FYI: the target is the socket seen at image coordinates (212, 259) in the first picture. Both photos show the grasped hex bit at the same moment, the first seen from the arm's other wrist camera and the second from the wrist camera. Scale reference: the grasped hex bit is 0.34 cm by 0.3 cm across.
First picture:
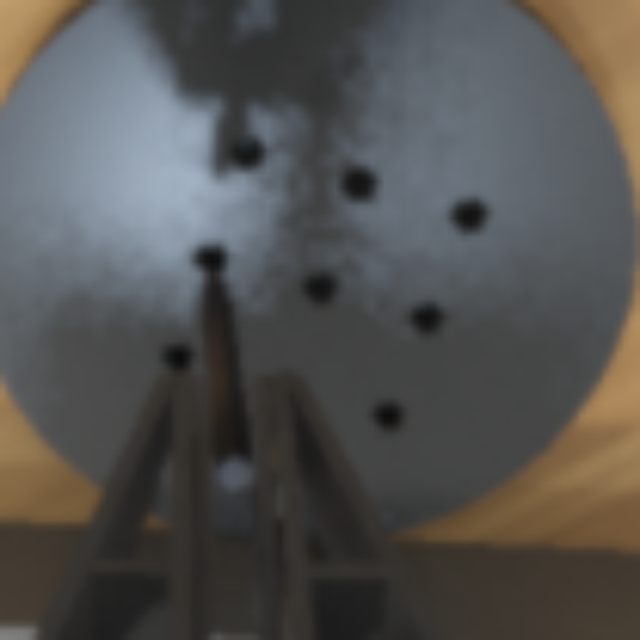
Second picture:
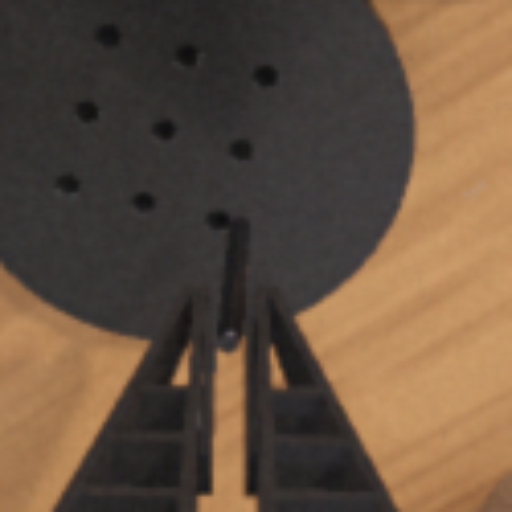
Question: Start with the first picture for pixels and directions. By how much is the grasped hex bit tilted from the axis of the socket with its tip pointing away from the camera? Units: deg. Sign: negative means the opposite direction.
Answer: -1
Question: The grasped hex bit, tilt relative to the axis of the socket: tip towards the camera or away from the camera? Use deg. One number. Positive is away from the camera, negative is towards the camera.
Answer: -1
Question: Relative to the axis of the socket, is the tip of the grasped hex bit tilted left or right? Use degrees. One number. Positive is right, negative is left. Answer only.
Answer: -4
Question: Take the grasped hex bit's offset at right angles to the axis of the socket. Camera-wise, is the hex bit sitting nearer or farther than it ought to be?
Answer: nearer
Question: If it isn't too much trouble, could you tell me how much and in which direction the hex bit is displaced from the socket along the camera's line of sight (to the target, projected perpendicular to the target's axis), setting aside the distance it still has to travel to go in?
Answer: 4 mm toward the camera
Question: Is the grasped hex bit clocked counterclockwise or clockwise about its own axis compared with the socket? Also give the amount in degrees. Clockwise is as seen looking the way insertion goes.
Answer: Hard to tell from this view: somewhere between 11 degrees clockwise and 36 degrees counterclockwise. I'd look again from closer, or from another side.
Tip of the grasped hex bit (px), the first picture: [214, 289]
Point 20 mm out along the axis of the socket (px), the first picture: [206, 351]
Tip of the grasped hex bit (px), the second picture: [240, 225]
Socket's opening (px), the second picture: [241, 152]
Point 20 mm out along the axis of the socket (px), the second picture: [245, 216]
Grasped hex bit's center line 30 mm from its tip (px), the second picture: [228, 338]
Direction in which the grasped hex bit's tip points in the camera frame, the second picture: [0.07, -0.54, 0.84]
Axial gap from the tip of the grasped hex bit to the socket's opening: 15 mm
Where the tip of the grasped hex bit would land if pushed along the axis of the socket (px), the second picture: [237, 176]
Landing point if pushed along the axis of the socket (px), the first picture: [217, 223]
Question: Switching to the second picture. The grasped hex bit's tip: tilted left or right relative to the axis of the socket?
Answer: Right
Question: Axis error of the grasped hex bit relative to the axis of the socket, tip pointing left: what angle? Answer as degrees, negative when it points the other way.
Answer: -4
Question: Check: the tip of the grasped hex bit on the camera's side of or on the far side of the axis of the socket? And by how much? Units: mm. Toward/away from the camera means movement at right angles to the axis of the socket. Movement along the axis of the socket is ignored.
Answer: Far side, 4 mm
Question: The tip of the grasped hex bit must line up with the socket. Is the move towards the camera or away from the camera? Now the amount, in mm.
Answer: Towards, 4 mm
